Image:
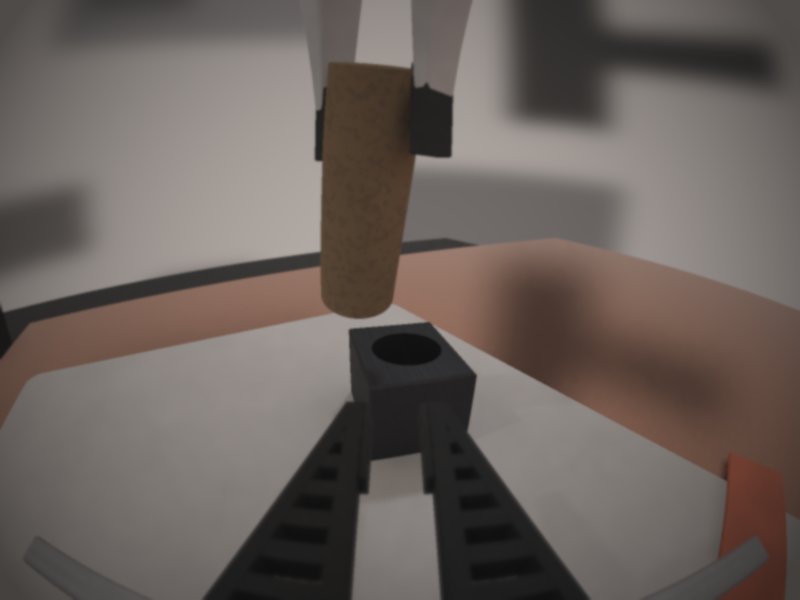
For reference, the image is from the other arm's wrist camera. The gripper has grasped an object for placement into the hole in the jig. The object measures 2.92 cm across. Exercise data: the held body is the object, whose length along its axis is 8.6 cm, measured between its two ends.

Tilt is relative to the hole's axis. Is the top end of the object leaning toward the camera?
Yes

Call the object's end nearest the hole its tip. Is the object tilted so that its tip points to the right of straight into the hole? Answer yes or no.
no

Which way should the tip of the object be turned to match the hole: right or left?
Right

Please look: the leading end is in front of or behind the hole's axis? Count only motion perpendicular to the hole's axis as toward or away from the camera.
In front

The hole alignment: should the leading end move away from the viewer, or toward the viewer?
Away

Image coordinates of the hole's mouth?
[406, 347]

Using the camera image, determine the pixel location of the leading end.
[357, 293]

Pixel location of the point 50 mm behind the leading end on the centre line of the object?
[367, 175]

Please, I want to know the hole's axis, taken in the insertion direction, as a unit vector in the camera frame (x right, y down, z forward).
[-0.02, 0.94, 0.34]

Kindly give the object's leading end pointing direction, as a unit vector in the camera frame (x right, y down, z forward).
[-0.13, 0.75, 0.65]

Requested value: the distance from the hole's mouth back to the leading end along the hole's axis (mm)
28.9 mm

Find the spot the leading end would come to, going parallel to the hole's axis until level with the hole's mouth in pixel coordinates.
[358, 357]

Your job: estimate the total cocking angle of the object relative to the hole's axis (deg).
22°
